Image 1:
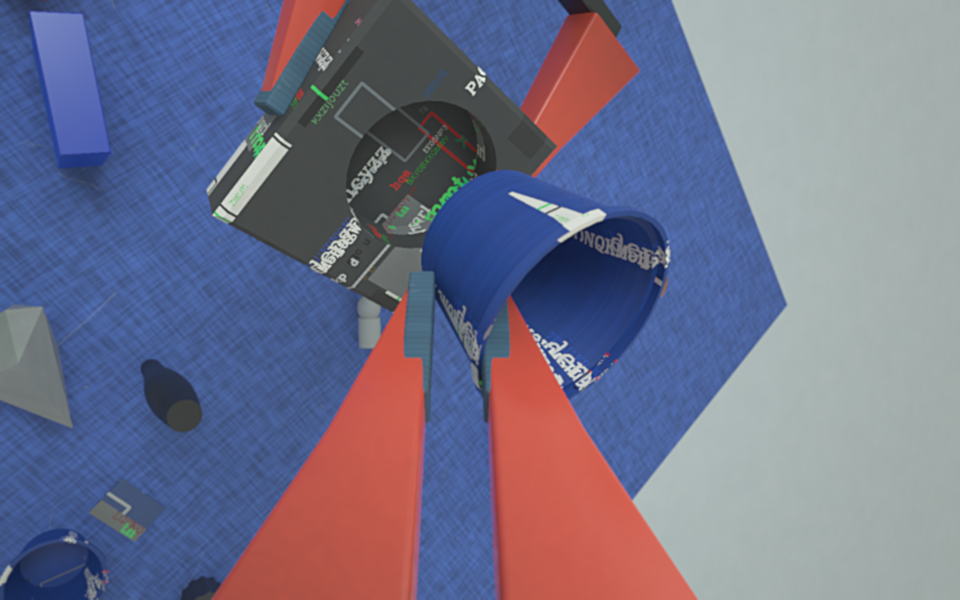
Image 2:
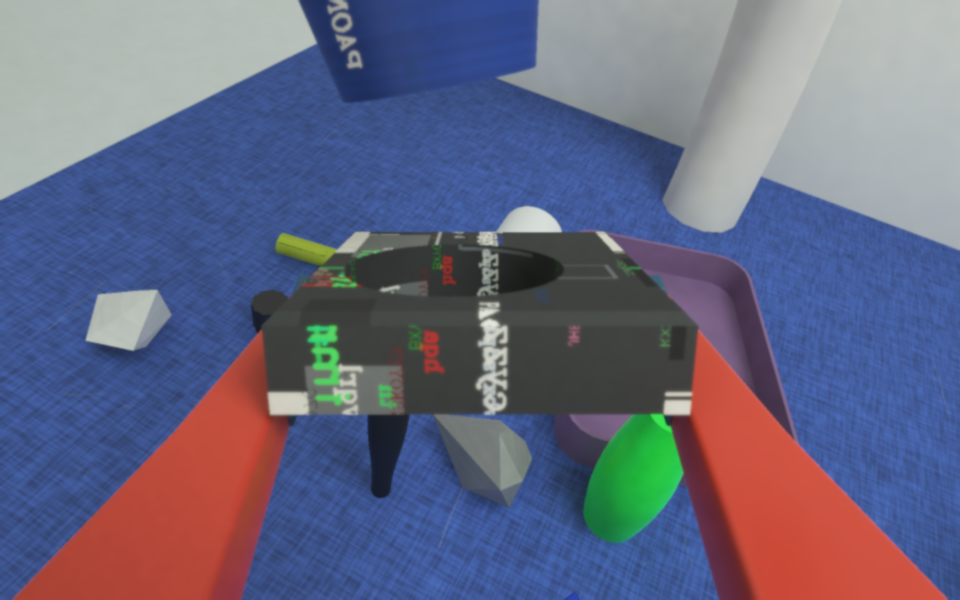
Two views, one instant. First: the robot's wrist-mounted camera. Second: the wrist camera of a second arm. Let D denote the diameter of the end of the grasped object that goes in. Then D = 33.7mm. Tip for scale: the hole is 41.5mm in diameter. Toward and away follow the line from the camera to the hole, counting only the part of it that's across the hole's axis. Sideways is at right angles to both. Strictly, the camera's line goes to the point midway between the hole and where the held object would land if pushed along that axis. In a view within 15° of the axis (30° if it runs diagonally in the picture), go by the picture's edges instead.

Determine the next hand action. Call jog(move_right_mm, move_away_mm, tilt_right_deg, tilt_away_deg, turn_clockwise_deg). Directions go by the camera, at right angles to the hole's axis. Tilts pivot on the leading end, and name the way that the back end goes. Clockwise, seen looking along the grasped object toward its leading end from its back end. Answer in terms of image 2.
jog(2.2, 1.9, 10, 5, 0)

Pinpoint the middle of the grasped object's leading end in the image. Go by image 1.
[485, 238]

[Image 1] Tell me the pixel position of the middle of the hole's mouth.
[424, 179]

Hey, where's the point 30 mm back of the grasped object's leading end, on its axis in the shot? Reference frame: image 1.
[571, 313]

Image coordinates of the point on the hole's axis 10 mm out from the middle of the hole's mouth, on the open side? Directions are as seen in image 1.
[437, 196]

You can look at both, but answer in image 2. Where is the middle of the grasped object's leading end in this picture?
[439, 83]

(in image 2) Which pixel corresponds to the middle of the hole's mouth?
[454, 266]

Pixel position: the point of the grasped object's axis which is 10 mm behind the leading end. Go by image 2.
[427, 21]

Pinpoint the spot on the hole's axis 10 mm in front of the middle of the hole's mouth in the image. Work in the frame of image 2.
[453, 213]

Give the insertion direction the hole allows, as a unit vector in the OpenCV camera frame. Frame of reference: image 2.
[0.00, 0.96, 0.28]

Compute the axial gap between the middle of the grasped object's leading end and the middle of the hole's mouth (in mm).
32.8 mm

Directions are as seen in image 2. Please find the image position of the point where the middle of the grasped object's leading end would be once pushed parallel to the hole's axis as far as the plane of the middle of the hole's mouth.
[442, 268]

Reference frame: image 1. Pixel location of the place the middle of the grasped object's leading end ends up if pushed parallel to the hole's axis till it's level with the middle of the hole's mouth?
[435, 177]

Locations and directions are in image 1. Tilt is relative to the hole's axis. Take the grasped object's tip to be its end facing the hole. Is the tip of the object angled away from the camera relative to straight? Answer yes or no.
no

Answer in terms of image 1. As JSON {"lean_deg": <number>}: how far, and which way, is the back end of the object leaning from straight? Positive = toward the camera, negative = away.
{"lean_deg": -9}

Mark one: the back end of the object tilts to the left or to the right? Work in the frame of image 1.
right

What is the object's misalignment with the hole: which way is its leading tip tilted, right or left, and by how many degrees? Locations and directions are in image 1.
Left, 7 degrees
